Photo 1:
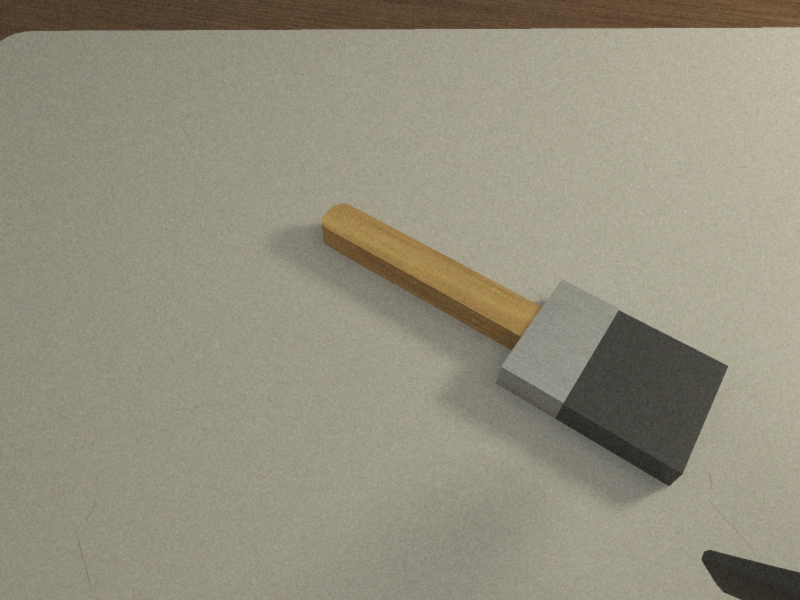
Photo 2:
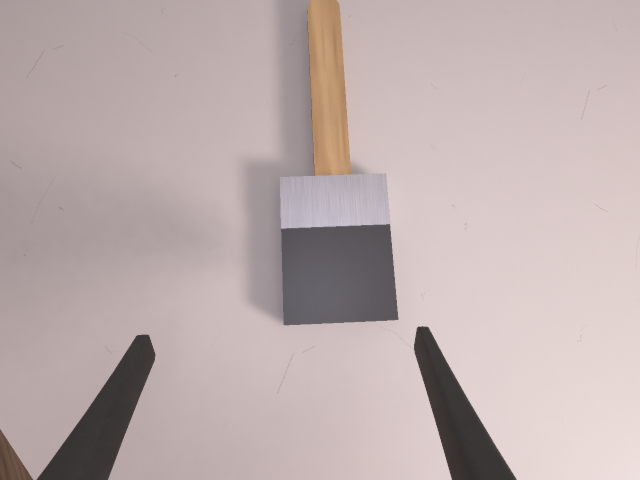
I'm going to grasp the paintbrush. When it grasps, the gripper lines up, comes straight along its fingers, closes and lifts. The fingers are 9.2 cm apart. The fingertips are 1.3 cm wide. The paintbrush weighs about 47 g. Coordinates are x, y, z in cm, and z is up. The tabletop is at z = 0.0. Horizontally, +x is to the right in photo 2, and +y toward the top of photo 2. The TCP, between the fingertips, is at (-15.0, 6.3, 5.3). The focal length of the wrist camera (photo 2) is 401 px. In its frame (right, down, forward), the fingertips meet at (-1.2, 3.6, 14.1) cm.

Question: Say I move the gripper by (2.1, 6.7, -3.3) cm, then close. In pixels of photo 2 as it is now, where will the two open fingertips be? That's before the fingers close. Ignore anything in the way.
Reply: (239, 194) and (435, 190)

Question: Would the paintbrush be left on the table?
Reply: Yes

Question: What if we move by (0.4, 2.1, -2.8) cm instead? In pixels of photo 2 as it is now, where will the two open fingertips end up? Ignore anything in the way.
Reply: (192, 292) and (406, 286)

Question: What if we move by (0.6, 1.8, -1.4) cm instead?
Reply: (185, 296) and (418, 290)

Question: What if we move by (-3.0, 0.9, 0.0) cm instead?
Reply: (69, 319) and (330, 312)

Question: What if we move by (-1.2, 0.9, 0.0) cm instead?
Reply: (119, 320) and (379, 312)
